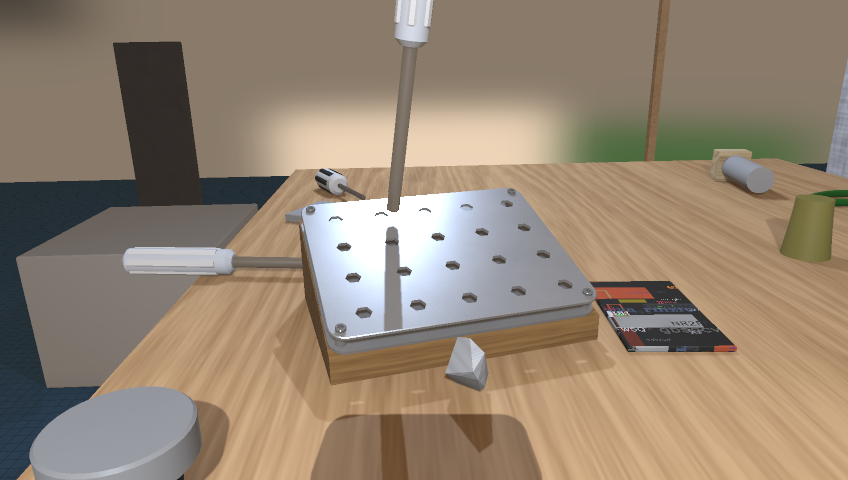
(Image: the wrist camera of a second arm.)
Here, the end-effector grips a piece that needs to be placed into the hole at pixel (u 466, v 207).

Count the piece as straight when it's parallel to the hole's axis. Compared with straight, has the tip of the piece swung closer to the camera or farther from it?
closer
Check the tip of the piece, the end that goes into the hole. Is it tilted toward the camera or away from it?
Toward the camera
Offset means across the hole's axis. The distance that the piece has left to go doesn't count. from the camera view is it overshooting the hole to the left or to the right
to the left
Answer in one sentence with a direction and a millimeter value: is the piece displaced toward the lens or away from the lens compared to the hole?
It is displaced 18.8 mm toward the lens.
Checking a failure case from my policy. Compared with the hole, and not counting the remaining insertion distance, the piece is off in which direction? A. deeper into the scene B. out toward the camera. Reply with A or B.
B
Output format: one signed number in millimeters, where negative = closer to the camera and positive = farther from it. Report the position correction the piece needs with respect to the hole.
18.8
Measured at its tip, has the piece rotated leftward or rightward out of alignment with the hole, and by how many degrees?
Leftward, 2°
